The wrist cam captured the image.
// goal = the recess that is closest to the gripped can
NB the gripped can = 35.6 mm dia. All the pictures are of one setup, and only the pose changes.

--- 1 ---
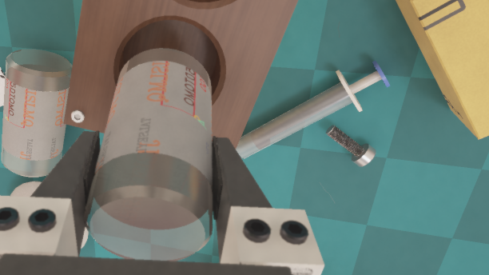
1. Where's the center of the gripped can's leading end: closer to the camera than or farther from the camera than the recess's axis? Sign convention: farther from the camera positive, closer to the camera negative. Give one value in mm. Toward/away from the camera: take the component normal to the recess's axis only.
3

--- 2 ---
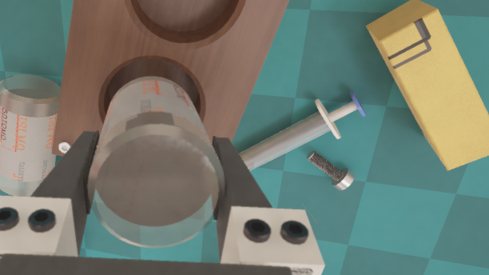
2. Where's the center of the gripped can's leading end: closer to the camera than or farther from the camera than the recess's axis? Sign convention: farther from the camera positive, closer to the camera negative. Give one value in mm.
2

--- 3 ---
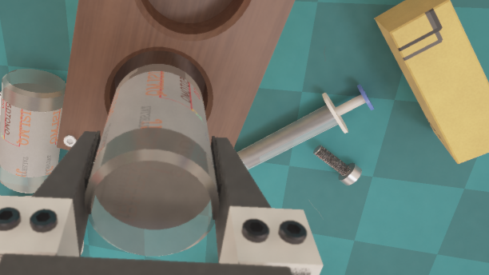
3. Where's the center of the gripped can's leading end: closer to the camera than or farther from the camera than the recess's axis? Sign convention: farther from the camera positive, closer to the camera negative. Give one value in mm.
0

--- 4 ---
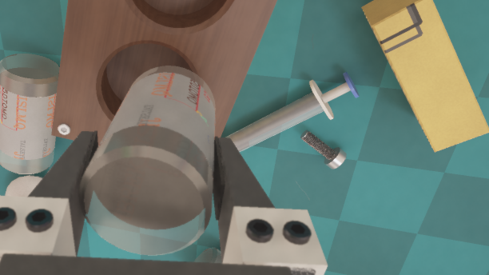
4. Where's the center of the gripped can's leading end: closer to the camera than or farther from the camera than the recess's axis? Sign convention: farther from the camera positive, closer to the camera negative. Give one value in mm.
0
